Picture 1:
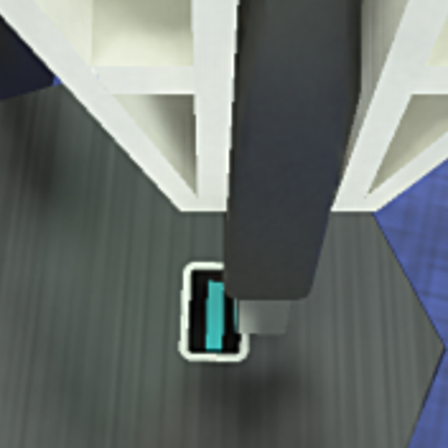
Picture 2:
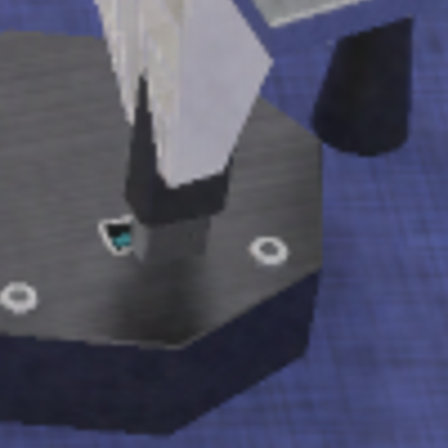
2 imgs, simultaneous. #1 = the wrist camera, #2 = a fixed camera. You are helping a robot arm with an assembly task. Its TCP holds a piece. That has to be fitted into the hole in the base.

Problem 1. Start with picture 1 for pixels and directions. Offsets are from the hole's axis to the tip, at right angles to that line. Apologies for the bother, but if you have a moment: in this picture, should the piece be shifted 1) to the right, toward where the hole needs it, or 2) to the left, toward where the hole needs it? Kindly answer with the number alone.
2

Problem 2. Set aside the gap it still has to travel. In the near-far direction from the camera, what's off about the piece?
It's too far from the camera.

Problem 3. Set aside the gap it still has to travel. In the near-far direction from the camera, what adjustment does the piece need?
Move it nearer the camera.

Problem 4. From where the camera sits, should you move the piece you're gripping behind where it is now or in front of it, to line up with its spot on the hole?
In front
